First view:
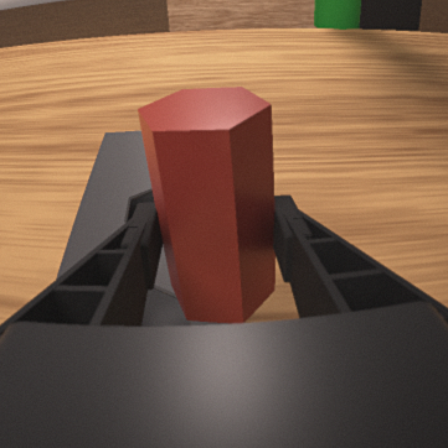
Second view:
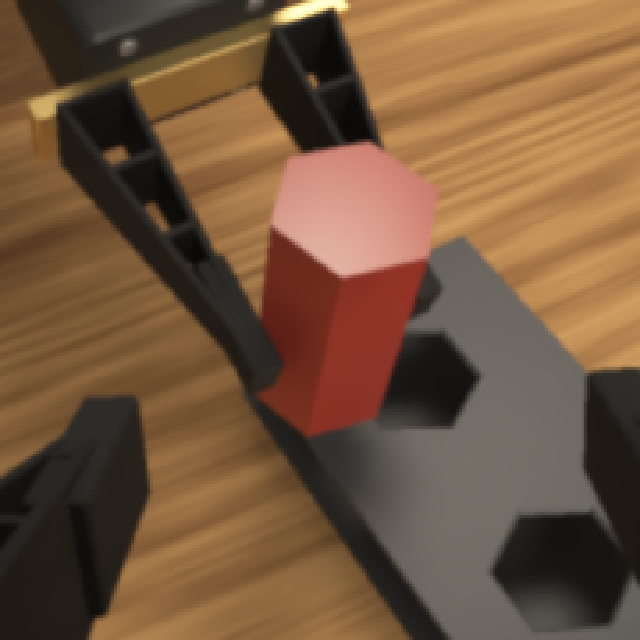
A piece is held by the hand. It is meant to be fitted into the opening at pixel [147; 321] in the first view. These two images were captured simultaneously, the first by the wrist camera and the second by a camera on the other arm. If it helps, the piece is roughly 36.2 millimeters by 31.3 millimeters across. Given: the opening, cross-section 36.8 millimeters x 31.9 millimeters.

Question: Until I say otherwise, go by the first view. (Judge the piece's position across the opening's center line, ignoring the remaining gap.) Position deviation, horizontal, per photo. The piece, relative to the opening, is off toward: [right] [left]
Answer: Right

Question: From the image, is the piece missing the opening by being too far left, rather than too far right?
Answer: No

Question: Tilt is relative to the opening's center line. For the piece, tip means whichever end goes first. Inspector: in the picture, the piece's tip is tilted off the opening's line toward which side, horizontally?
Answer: Right

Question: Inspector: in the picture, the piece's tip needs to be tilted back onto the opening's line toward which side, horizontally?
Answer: Left

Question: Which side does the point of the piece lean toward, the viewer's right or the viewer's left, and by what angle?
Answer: The viewer's right, 2°

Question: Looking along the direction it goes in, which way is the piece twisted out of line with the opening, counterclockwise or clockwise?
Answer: It's twisted 19° counterclockwise out of line.

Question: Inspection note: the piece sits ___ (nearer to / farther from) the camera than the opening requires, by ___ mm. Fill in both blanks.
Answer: Nearer to, 5.3 mm

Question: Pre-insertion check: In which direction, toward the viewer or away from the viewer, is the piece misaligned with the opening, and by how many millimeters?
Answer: Toward the viewer, 5.3 mm

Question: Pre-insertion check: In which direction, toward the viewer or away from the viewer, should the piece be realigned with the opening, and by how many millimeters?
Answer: Away from the viewer, 5.3 mm

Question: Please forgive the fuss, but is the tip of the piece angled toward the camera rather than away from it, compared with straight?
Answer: Yes

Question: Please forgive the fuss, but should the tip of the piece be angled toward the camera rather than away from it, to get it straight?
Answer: No

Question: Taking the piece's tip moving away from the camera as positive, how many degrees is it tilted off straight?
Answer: -7°
